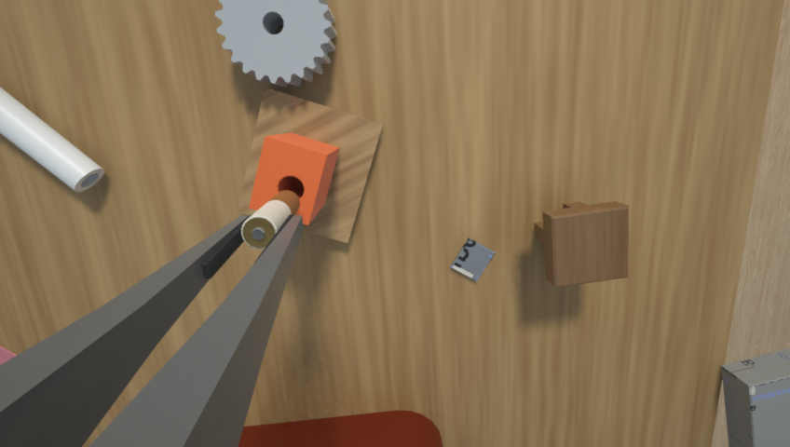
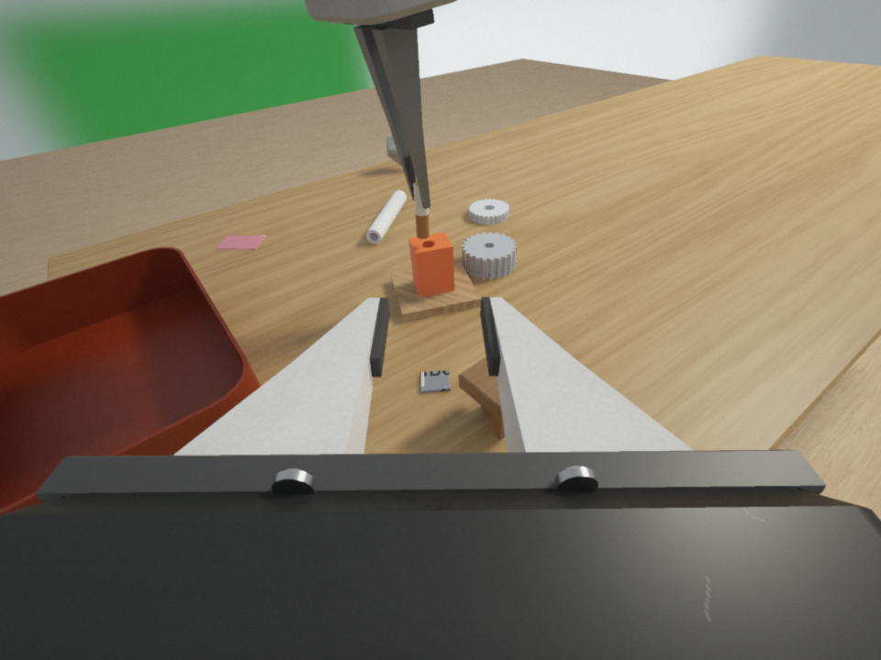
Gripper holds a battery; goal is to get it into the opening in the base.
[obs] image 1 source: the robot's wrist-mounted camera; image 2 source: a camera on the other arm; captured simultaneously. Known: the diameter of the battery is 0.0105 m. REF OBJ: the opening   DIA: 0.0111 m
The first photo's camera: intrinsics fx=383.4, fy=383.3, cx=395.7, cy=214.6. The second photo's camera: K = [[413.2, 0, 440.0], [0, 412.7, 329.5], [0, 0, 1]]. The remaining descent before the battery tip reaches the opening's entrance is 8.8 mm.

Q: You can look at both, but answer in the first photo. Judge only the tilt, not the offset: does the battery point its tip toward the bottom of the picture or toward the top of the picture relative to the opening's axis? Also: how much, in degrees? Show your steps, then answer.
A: Tip at x=287, y=202
30 mm back along its center line: x=270, y=221
If it were straight, that would be at x=264, y=221
The difference has a component of 0.4 px toward the top of the picture
At about 2.92 px/mm, that's 0.4 / 2.92 = 0.1 mm
Its tail end leans asin(0.1 / 30) = 0° that way
Answer: 0°

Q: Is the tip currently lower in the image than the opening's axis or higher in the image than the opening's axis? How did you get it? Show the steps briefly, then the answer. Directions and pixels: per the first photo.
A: Tip at x=287, y=202, opening at x=290, y=189
Gap along the axis ≈ 8.8 mm
Pushed straight in, it lands at x=292, y=198
Its miss has a component of 9.1 px toward the bottom of the picture
Scale that way ≈ 2.3 px/mm
Offset = 9.1 / 2.3 = 4.0 mm
Answer: Lower
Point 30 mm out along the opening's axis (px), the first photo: x=269, y=204
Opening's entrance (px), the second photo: x=427, y=244
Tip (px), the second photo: x=423, y=236
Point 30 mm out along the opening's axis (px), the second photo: x=425, y=209
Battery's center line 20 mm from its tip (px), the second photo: x=422, y=213
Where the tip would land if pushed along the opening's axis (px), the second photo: x=423, y=245

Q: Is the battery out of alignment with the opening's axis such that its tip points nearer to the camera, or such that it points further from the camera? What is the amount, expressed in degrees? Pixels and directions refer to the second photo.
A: 3° further

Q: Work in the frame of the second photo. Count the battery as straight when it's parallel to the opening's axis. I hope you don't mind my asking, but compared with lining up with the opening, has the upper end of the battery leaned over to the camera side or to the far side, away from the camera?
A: Camera side
